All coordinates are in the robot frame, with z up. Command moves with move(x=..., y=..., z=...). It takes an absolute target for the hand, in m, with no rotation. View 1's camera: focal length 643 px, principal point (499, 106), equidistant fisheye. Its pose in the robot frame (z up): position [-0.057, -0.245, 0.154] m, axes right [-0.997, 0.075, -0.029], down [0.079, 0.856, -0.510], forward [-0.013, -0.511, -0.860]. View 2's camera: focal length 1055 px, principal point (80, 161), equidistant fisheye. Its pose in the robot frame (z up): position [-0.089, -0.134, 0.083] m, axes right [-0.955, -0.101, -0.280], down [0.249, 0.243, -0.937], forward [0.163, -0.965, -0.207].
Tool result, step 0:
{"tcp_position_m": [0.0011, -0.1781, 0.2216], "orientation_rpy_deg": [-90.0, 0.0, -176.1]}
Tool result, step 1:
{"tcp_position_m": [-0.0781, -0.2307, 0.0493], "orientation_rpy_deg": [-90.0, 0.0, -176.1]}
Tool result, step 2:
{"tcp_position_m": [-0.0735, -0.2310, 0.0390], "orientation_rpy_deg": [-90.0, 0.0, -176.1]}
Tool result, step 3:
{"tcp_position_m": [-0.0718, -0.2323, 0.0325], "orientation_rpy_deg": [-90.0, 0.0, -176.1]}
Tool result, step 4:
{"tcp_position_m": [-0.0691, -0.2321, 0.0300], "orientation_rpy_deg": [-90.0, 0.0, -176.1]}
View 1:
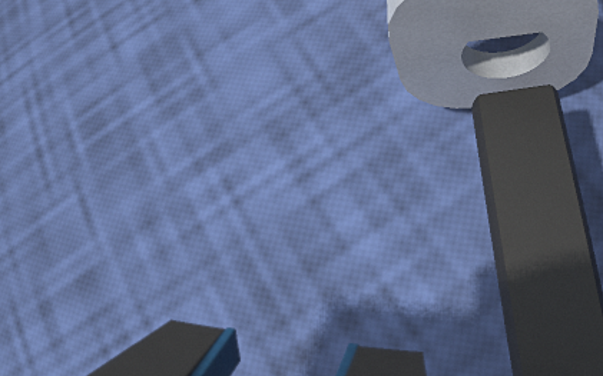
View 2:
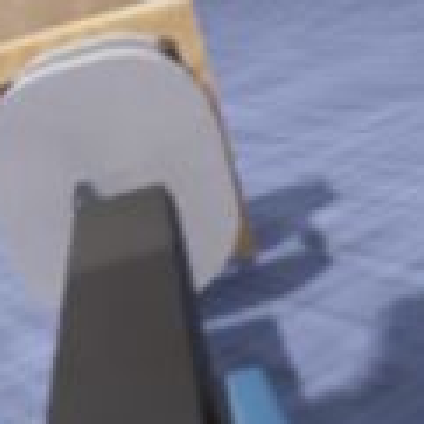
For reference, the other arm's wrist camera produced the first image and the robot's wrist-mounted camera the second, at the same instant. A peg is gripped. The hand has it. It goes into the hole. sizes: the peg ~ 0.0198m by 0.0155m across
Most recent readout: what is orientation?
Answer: [-90.0, 0.0, -176.1]

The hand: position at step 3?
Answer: [-0.0718, -0.2323, 0.0325]
